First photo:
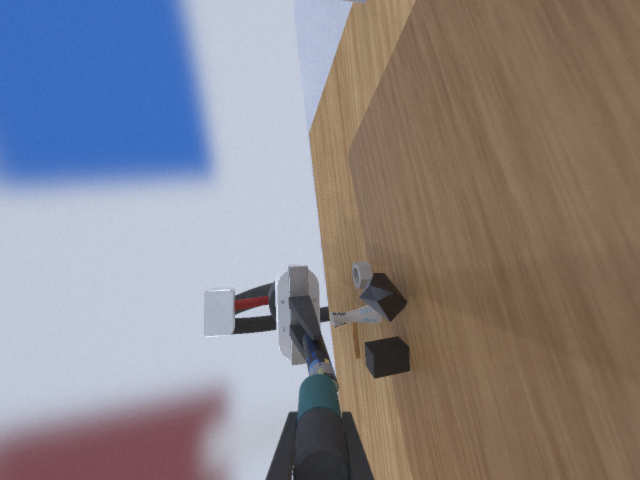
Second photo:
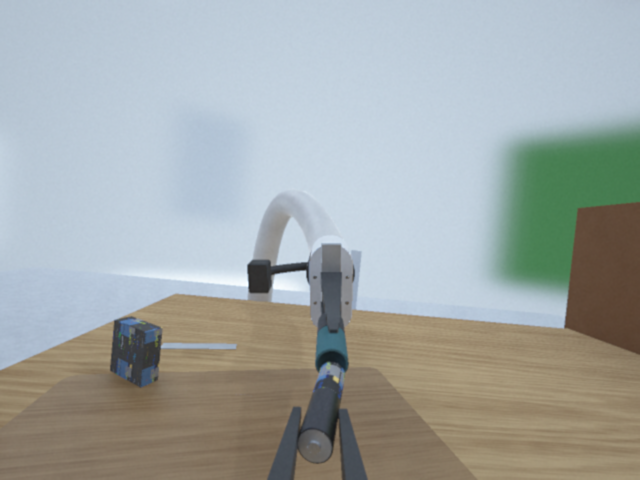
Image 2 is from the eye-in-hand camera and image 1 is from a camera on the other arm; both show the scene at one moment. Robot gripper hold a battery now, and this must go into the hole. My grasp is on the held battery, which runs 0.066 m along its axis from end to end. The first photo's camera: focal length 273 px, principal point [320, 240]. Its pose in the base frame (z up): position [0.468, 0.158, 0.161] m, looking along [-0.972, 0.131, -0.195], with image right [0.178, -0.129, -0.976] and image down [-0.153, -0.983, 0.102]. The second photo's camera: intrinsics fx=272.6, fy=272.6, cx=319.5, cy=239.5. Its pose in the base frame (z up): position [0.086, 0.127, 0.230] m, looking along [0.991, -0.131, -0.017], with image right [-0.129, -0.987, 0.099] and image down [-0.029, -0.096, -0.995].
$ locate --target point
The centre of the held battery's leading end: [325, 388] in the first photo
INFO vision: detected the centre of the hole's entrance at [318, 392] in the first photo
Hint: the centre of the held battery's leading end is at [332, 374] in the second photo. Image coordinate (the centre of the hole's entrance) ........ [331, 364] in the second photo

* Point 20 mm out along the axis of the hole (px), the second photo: [332, 383]
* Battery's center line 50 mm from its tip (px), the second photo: [320, 424]
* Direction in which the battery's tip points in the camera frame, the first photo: [0.16, 0.15, -0.98]
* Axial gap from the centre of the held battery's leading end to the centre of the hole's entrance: 4.3 mm
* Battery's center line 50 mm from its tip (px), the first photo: [315, 348]
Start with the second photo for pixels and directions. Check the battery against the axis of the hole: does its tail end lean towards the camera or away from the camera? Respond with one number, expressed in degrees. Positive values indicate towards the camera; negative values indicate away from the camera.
+7
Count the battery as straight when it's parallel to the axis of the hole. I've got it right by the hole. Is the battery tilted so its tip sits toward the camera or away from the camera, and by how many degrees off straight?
Tip away from the camera, 7°
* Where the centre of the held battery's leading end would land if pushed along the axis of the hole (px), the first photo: [325, 392]
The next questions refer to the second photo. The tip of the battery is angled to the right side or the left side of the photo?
It is angled to the right side.
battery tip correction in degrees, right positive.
-9
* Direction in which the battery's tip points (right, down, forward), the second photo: [0.18, -0.05, 0.98]
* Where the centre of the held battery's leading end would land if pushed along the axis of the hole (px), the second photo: [332, 370]
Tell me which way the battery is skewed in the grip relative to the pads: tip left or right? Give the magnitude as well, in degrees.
Right, 9°
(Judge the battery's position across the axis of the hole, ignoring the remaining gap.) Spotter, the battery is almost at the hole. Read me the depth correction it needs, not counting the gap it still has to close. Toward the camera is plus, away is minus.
+5.1 mm
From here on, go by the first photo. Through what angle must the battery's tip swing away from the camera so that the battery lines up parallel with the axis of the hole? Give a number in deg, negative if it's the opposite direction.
-9
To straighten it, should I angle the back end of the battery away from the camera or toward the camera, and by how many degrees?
Away from the camera, 9 degrees
